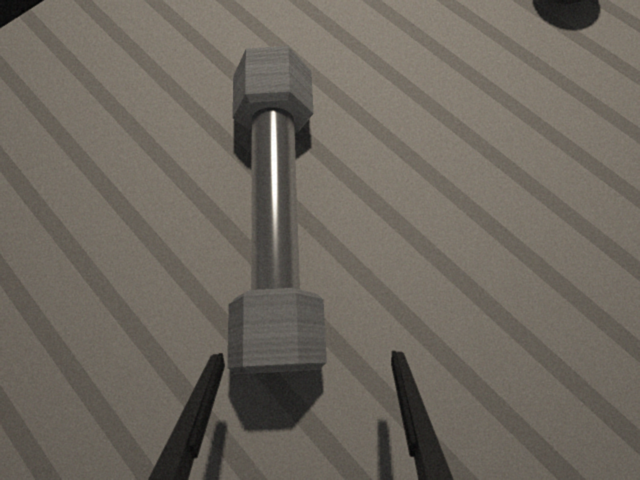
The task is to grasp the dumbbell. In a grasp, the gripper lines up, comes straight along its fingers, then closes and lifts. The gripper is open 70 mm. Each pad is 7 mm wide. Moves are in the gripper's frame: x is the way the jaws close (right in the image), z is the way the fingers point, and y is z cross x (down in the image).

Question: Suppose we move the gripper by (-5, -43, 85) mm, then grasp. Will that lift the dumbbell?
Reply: Yes.
